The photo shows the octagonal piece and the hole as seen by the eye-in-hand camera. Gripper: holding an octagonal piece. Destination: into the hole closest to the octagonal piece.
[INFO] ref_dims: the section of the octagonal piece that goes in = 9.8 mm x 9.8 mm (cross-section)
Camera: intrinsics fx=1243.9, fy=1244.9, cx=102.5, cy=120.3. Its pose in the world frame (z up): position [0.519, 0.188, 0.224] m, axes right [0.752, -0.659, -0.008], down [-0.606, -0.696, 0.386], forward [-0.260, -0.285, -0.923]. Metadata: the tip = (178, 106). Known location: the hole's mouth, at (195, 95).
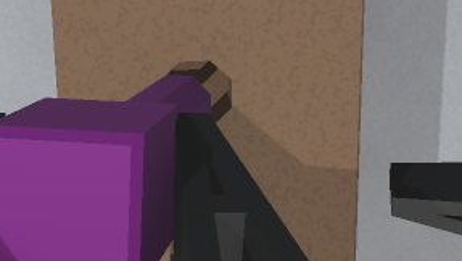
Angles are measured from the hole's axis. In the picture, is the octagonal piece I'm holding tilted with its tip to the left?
No
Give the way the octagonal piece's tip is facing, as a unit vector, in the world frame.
[-0.03, -0.32, -0.95]
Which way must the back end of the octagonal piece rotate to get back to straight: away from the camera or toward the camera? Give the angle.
Away from the camera, 16.5°
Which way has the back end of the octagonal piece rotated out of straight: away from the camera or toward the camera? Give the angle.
Toward the camera, 16.5°
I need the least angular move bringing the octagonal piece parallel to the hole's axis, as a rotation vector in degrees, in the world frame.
[18, -2, 0]
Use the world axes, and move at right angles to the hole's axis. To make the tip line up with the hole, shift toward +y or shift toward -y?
-y
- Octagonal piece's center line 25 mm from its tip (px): (153, 129)
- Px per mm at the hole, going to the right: 6.4
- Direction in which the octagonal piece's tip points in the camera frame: [0.20, -0.13, 0.97]
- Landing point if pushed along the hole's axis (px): (177, 99)
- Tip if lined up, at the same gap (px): (196, 102)
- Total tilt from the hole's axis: 18.5 degrees
